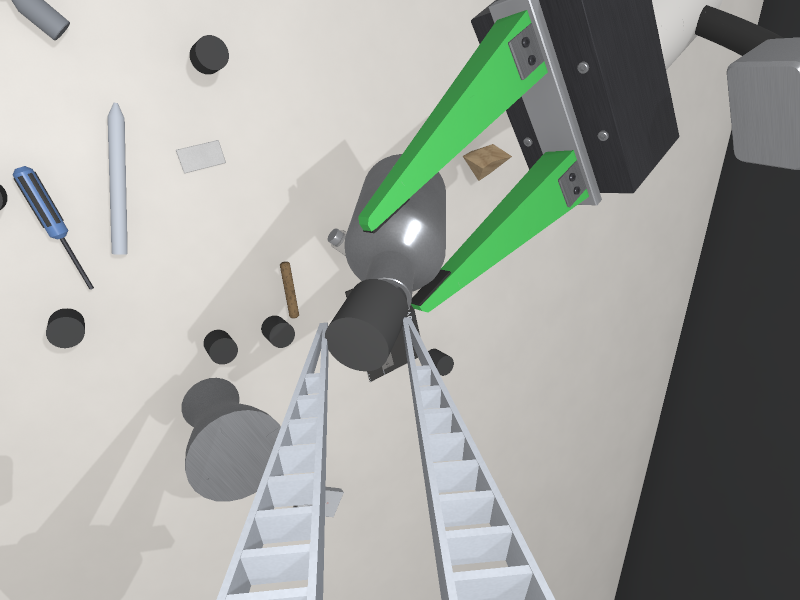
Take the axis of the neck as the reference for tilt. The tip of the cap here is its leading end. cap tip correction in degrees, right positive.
-12
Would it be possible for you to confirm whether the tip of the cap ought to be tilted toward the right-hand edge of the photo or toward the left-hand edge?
It ought to be tilted toward the left-hand edge.
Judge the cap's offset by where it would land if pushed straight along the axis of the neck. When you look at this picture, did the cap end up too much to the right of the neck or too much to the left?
left
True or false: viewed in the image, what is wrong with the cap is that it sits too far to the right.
False
